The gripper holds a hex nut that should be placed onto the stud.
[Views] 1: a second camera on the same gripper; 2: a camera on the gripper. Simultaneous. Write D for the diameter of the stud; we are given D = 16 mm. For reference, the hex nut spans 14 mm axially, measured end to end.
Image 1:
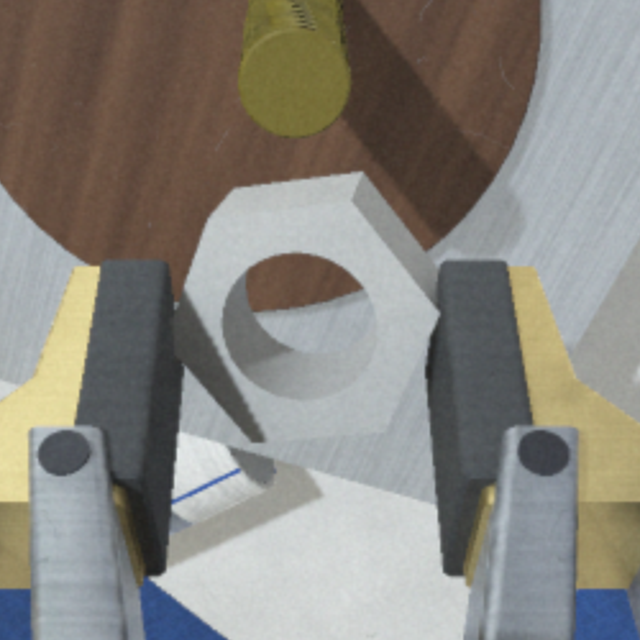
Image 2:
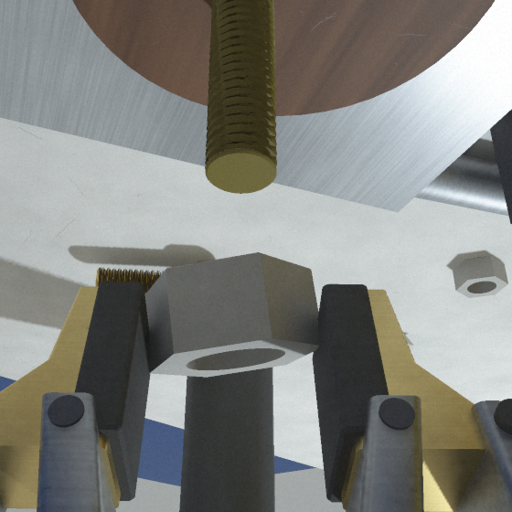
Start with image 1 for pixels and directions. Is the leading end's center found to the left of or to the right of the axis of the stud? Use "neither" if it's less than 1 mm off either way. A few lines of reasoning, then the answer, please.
Leading end at (315, 287), stud at (294, 85)
Gap along the axis ≈ 32.7 mm
Pushed straight on, it lands at (312, 177)
Its miss has a component of 16.5 px to the right
Scale that way ≈ 7.19 px/mm
Offset = 16.5 / 7.19 = 2.3 mm
Final answer: right

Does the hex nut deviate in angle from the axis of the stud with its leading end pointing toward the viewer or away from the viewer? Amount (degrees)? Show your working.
Leading end at (315, 287)
10 mm back along its center line: (303, 316)
If it were straight, that would be at (316, 331)
The difference has a component of 13.6 px toward the viewer
At about 7.97 px/mm, that's 13.6 / 7.97 = 1.7 mm
Its tail end leans asin(1.7 / 10) = 10° that way, so its leading end points away from the viewer
Final answer: away, 10°

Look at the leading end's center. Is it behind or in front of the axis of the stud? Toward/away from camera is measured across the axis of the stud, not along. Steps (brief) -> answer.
Image 1: leading end at (315, 287), stud at (294, 85)
Image 2: leading end at (225, 282), stud at (240, 174)
Let g be the gap along the axis, d the offset away from image 1's camera, and s the offset to the right in image 1
s ≈ 2.3 mm
In image 1 it looks 22.8 mm out along the axis: 0.31 g + 0.95 d - 0.02 s = 22.8
In image 2 it looks 18.4 mm out along the axis: 0.81 g - 0.59 d = 18.4
Solving: g = 32.5 mm, d = 13.4 mm
Final answer: behind
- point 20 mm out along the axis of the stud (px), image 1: (294, 138)
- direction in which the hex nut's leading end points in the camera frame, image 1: [0.14, -0.38, 0.92]
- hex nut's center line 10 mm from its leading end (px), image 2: (233, 338)
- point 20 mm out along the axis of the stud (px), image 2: (239, 255)
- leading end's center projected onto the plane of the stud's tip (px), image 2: (229, 133)

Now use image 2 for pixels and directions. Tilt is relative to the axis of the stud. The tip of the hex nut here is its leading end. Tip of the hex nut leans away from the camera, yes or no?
No

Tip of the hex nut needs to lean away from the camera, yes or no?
Yes
